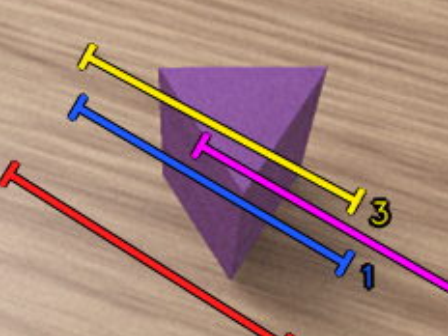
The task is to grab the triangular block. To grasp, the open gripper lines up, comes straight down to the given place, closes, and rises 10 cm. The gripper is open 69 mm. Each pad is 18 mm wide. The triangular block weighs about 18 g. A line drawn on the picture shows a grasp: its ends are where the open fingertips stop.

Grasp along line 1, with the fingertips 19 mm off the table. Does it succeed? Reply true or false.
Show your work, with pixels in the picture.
Open fingertips: [77, 107] and [344, 263]
Way in: clear.
The fingers overlap it by 23 mm from their tips.
Width at the pads: 28 mm
Once gripped, the pads press on it head-on.
Weight: about 18 g
Center of mass: [236, 163], 6 mm horizontally from the middle of where it's gripped
The pads can hold that.
Answer: true
